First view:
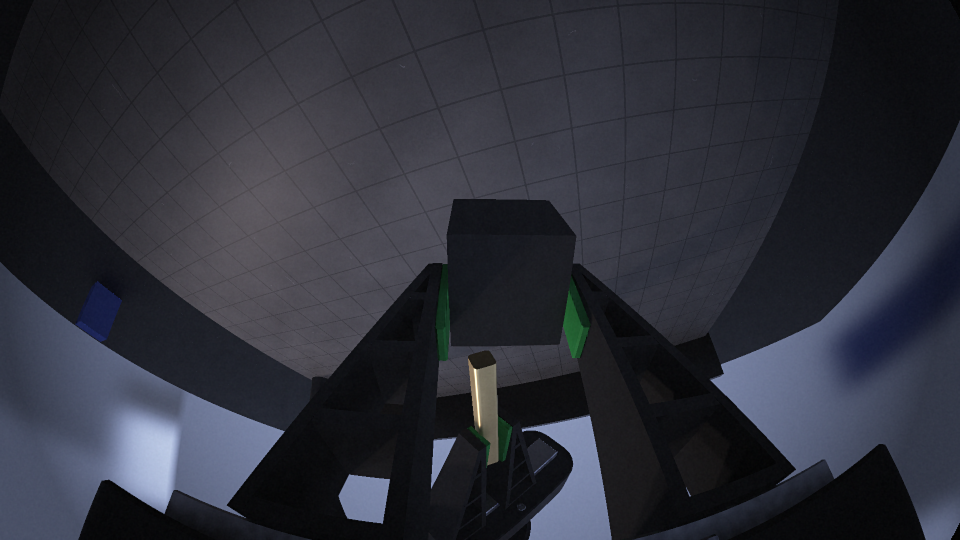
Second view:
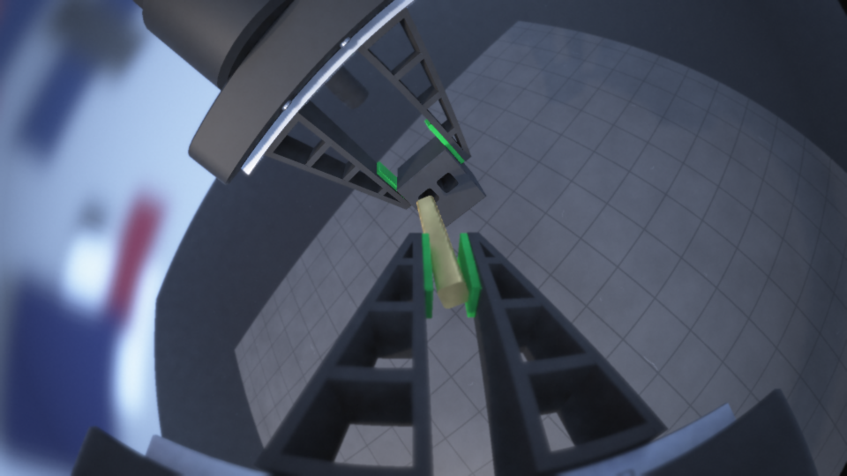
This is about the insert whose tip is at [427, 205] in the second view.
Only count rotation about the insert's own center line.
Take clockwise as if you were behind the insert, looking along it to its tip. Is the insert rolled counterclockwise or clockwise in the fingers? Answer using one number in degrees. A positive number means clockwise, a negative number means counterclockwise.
-22
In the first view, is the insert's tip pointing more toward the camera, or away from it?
Toward
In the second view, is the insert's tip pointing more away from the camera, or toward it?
Away
